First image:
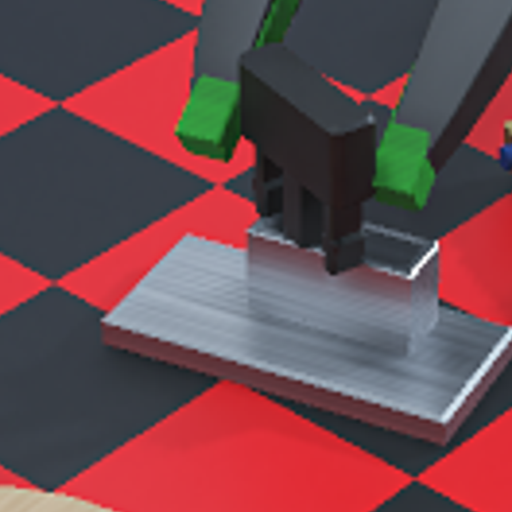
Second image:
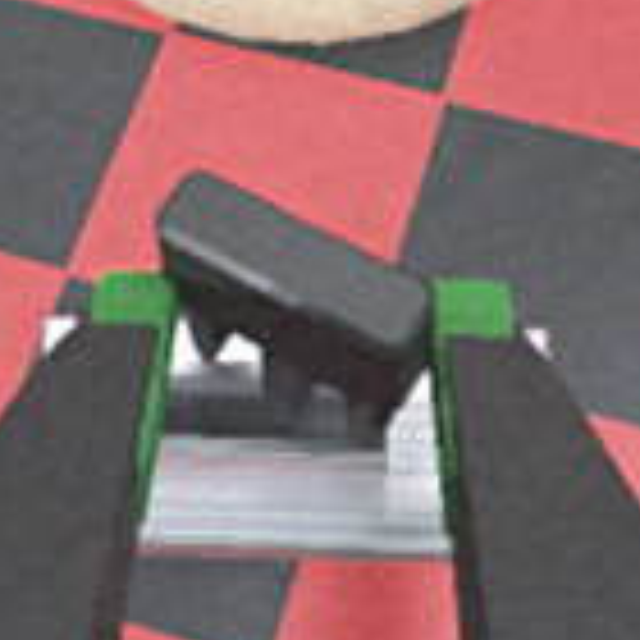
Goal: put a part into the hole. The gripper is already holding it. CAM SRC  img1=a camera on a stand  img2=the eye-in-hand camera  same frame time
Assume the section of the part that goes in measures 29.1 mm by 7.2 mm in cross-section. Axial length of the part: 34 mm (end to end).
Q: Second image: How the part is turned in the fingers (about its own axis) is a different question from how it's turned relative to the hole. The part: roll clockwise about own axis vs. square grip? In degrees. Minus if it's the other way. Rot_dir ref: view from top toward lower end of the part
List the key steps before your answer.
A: Across its lower end, its midline runs from (208, 333) to (384, 430)
Square in the fingers, that would run from (193, 378) to (397, 384)
So it's rolled about 29° clockwise
Answer: 29

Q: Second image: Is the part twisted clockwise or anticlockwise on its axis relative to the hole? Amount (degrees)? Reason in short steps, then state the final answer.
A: Across its lower end, its midline runs from (208, 333) to (384, 430)
Matched to the hole, that would run from (193, 378) to (397, 384)
So it's rolled about 29° clockwise
Answer: clockwise, 29 deg

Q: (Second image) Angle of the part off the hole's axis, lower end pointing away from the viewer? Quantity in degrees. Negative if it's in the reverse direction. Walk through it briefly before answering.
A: If it were straight, the part would be seen about 24° from end-on
It's seen about 24° from end-on
Its top leans 24 - 24 = 0°
Answer: 0

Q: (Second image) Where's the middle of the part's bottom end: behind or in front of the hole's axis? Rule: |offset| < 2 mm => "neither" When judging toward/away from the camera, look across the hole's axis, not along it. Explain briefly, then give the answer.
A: The second image: lower end at (295, 381), hole at (252, 407)
The first image: lower end at (308, 237), hole at (342, 236)
Let g be the gap along the axis, d the offset away from the second image's camera, and s the offset to the right in the second image
s ≈ 5.6 mm
In the second image it looks 2.8 mm out along the axis: 0.4 g + 0.92 d - 0.03 s = 2.8
In the first image it looks -0.3 mm out along the axis: 0.82 g - 0.53 d + 0.21 s = -0.3
Solving: g = 0.2 mm, d = 3.1 mm
Answer: behind
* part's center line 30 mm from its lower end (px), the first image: (306, 102)
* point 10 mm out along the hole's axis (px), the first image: (342, 192)
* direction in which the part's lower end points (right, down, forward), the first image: [-0.06, 0.79, 0.61]
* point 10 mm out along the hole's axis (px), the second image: (249, 374)
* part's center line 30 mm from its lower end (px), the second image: (292, 271)
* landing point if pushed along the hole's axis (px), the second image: (295, 381)
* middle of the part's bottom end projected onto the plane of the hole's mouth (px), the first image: (308, 238)
